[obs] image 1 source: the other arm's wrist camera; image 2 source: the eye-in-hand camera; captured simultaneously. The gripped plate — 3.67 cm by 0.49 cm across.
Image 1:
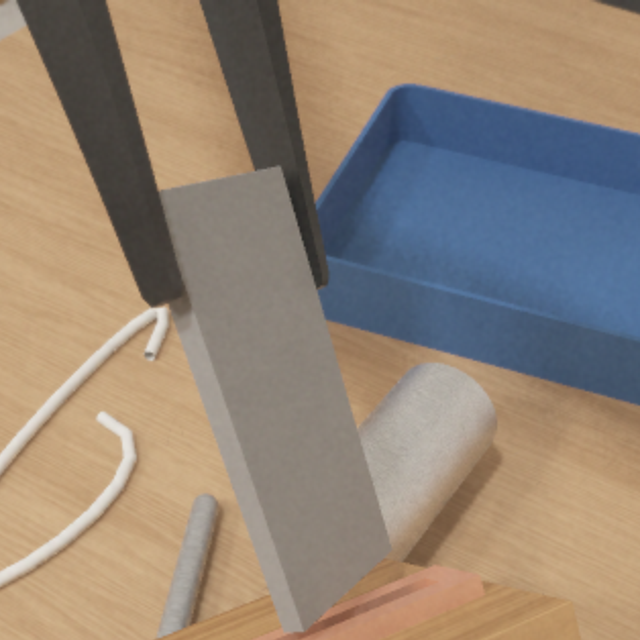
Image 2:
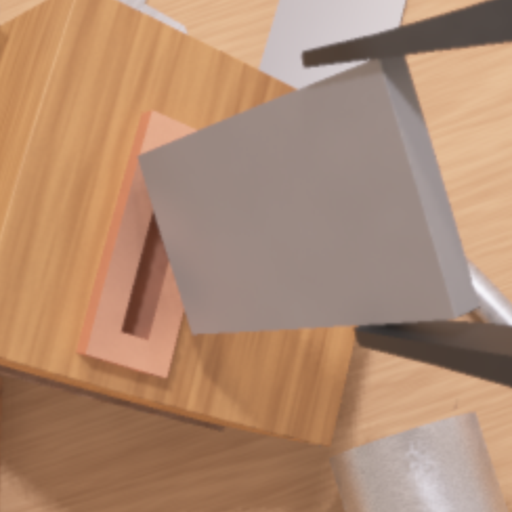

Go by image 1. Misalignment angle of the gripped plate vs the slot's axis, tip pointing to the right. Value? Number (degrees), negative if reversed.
+1

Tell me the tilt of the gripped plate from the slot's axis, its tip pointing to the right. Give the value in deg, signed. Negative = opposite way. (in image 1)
+1

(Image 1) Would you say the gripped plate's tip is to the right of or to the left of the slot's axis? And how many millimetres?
Left, 1 mm

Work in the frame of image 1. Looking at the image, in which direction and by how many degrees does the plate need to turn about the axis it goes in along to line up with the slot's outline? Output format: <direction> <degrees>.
clockwise 34

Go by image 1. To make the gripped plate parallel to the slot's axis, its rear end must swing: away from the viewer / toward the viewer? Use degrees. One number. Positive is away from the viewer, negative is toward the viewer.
+6

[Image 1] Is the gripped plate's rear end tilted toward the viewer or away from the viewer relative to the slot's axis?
Toward
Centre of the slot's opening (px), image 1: (351, 612)
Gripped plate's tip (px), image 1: (341, 589)
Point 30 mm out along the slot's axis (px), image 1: (309, 472)
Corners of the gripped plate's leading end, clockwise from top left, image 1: (284, 633), (373, 552), (392, 550), (304, 633)
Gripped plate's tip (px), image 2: (174, 242)
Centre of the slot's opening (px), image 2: (158, 244)
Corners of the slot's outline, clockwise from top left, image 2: (169, 149), (195, 160), (148, 340), (120, 331)
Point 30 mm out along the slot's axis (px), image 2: (242, 240)
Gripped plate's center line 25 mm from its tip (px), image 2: (236, 228)
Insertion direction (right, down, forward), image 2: [-0.61, 0.07, 0.79]
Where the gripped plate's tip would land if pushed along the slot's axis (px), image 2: (161, 242)
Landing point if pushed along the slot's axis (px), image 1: (349, 613)
